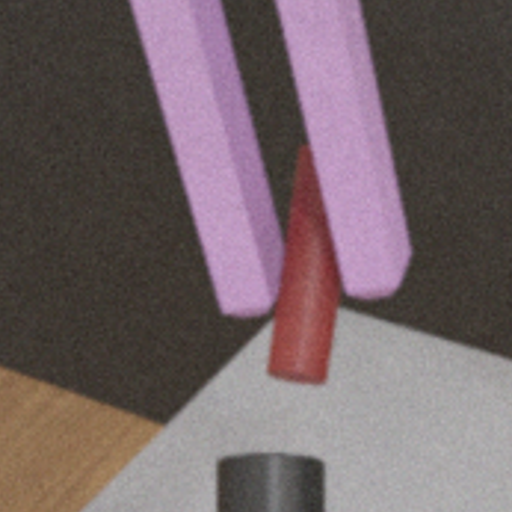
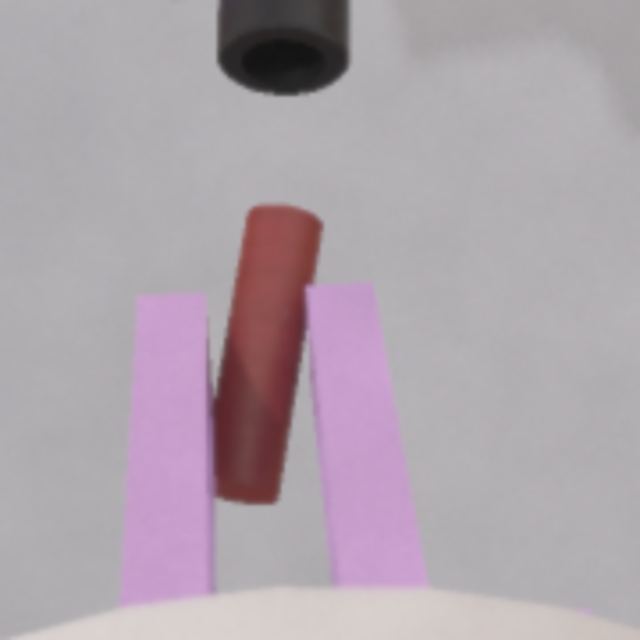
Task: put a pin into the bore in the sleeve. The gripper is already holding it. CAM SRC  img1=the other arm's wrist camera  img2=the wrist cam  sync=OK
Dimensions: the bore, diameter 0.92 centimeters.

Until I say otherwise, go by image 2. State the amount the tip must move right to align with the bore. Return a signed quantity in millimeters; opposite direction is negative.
0
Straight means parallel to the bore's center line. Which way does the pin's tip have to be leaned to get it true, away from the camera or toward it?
Away
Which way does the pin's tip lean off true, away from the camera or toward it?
Toward
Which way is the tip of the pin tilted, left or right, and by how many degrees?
Right, 8.1 degrees
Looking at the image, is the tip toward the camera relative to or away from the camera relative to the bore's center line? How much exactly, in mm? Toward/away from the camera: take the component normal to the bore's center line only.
away, 11 mm
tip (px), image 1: (296, 378)
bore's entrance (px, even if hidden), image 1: (270, 460)
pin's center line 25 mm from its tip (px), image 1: (322, 202)
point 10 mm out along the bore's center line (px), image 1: (270, 384)
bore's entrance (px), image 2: (283, 62)
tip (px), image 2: (285, 220)
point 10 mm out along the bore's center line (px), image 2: (282, 145)
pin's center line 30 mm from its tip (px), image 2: (241, 477)
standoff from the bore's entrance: 13 mm
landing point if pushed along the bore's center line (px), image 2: (286, 116)
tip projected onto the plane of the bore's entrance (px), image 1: (296, 471)
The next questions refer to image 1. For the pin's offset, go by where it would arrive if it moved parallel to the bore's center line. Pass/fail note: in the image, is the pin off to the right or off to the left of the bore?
Off to the right
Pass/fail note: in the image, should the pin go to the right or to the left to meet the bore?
To the left
